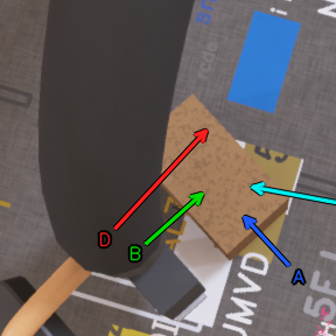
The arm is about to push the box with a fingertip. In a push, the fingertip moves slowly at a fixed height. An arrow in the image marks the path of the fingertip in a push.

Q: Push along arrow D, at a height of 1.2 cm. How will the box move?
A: It slides, and turns clockwise by about 45° (seen from above).
